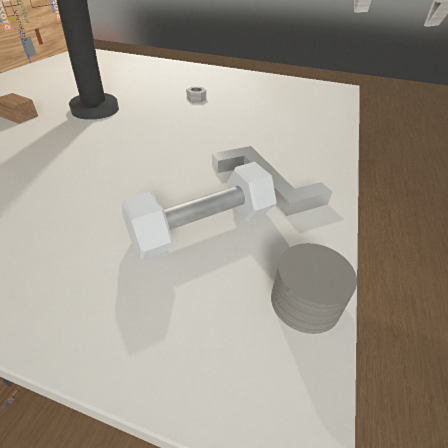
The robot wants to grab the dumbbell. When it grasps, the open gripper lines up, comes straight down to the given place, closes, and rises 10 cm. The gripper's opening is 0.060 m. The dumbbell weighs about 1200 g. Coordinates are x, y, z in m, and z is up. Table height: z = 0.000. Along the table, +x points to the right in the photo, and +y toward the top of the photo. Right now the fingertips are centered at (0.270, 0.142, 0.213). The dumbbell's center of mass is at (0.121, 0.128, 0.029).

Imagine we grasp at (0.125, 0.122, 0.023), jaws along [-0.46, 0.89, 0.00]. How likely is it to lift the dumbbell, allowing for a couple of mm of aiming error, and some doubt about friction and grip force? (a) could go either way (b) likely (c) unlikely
b
